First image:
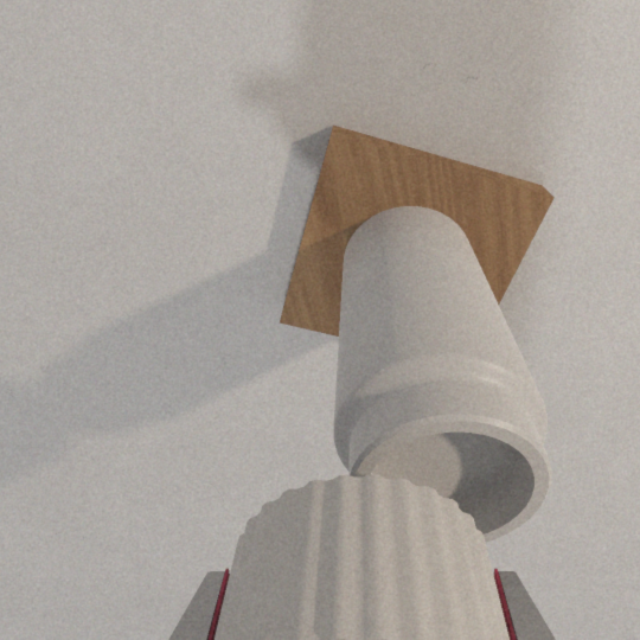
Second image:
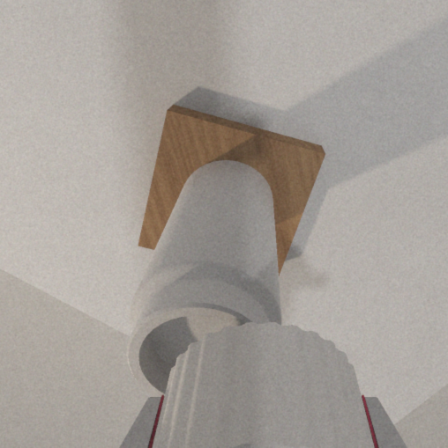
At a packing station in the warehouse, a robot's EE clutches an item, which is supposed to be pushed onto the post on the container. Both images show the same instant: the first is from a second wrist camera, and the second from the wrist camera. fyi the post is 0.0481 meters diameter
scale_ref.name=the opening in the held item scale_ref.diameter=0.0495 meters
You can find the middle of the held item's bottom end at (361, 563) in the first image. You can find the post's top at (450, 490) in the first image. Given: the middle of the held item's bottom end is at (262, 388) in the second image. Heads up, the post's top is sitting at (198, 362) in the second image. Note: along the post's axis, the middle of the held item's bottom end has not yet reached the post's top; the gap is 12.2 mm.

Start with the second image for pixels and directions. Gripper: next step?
Tilt the item's back end 3° nearer to the camera, pivoting on its leading end. Shift the item 20.4 mm to the left and 7.6 mm further from the camera. Then slide it straight on.
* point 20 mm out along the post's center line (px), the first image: (469, 592)
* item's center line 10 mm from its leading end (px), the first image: (361, 620)
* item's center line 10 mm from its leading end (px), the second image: (263, 431)
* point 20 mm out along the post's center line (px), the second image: (185, 434)
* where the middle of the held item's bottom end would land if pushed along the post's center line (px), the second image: (262, 348)
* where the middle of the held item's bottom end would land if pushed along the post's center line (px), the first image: (361, 505)
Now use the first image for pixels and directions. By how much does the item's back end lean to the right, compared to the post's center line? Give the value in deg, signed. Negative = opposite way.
0
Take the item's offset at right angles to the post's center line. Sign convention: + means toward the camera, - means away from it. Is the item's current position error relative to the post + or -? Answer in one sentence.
The error is -.
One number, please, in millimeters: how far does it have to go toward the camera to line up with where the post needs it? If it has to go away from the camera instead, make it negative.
+3.5 mm
